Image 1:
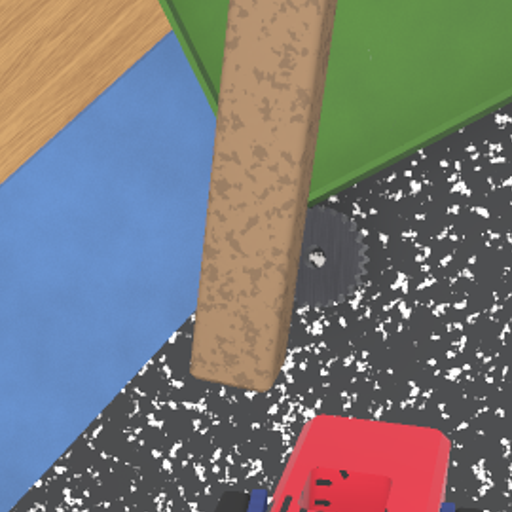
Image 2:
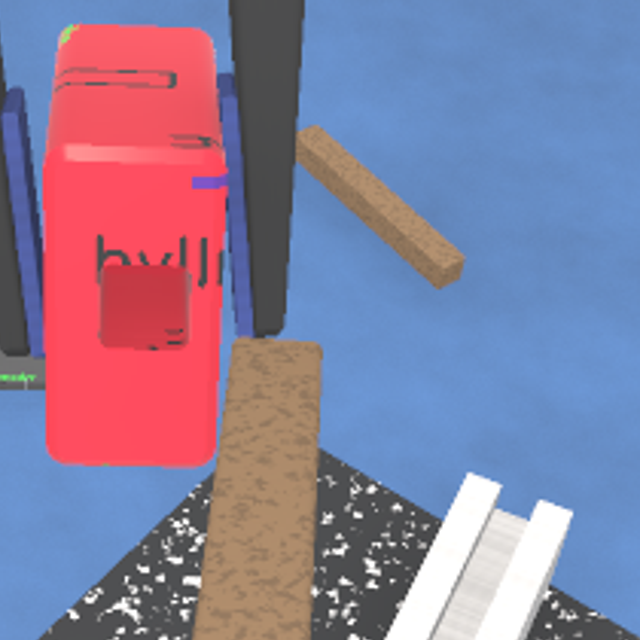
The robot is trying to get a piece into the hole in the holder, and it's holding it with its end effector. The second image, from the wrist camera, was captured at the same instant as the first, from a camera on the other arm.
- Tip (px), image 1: (237, 370)
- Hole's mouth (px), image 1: (346, 491)
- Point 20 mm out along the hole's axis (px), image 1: (354, 369)
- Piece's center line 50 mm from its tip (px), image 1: (282, 18)
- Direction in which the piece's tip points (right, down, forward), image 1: [-0.16, 0.88, 0.46]
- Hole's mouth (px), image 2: (144, 308)
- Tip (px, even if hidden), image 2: (275, 377)
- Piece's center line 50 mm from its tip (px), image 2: (258, 576)
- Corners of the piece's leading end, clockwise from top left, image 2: (238, 339), (317, 344), (312, 414), (235, 409)
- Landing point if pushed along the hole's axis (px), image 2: (268, 325)
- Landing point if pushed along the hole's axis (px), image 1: (235, 470)
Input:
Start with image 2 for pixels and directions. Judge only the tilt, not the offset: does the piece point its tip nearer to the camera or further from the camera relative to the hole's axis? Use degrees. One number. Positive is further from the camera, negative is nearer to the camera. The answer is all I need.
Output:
0
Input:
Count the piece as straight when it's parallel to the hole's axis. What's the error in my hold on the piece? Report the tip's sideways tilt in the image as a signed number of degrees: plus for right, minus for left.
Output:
6°
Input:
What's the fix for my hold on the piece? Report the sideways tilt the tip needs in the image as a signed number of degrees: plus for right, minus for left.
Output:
-6°
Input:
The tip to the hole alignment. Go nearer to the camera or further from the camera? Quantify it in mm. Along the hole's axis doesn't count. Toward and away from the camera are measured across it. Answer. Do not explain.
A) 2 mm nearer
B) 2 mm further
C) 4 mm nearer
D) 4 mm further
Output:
C
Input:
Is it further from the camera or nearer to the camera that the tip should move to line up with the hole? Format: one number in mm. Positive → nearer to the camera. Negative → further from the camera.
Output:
4
